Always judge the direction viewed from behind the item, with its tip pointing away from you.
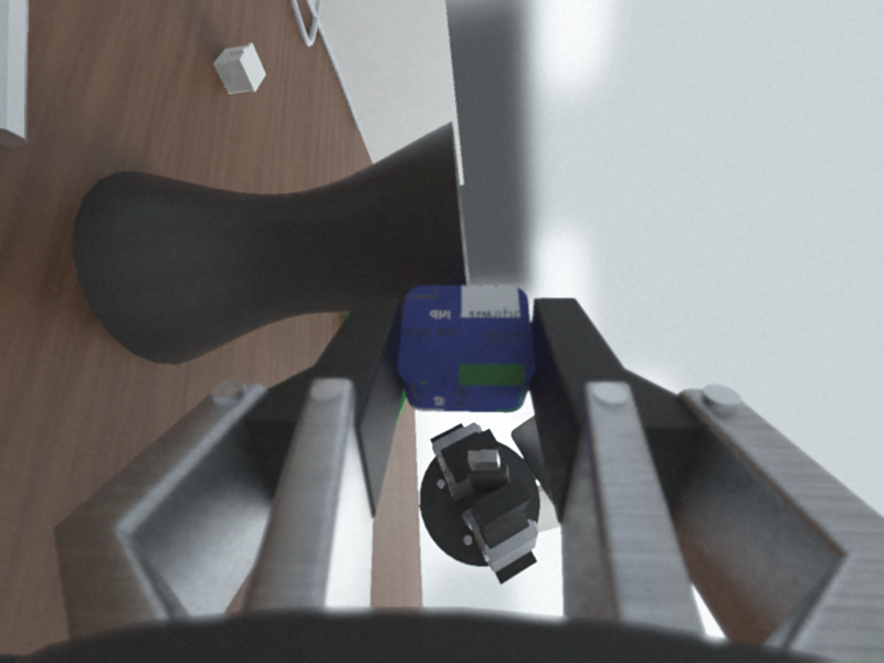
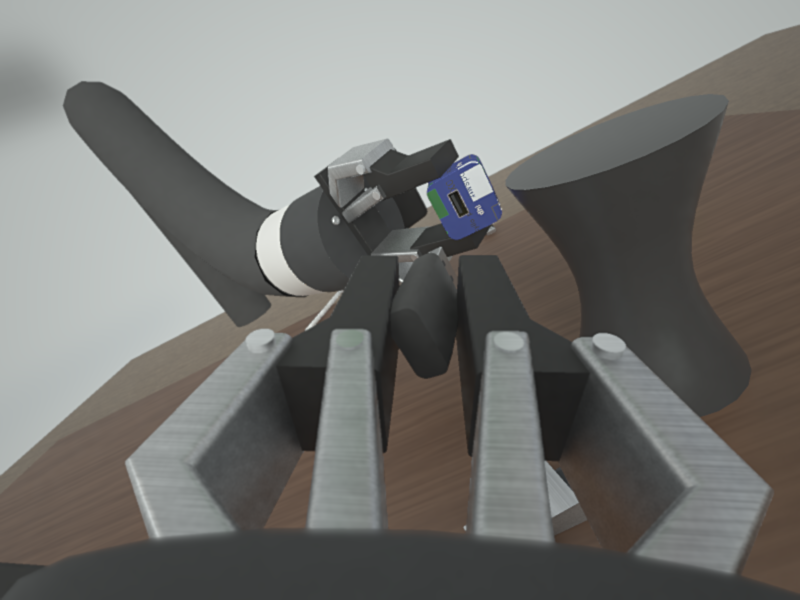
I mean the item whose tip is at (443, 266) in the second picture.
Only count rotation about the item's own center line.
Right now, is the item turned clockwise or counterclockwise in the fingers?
Counterclockwise

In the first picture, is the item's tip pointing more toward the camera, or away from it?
Toward

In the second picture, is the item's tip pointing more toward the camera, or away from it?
Away
